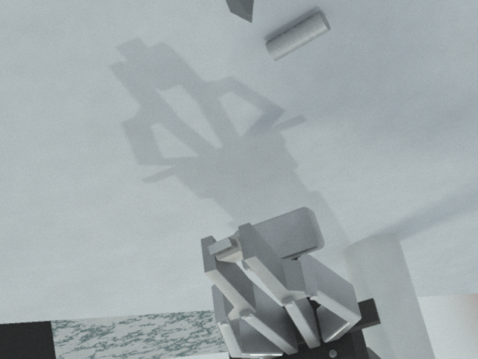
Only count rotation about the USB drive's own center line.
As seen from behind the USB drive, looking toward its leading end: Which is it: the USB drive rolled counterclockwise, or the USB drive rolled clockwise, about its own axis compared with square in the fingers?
Clockwise
